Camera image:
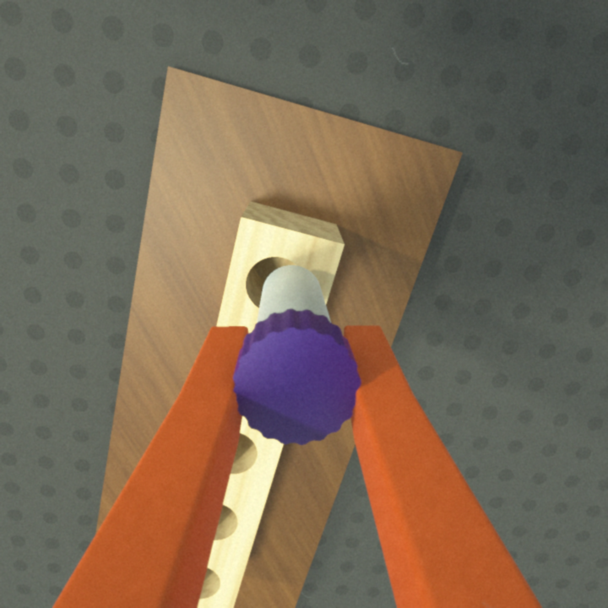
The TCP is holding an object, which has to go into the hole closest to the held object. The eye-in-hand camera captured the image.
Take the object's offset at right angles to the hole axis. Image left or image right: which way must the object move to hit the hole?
Image left

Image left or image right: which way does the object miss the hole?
Image right

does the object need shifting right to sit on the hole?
no

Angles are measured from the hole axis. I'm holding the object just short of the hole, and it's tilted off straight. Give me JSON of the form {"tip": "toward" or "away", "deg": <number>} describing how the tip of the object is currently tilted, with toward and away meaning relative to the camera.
{"tip": "away", "deg": 5.0}

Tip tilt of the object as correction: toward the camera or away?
As correction, the tip should be tilted 5.0° toward the camera.

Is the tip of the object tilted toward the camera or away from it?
away
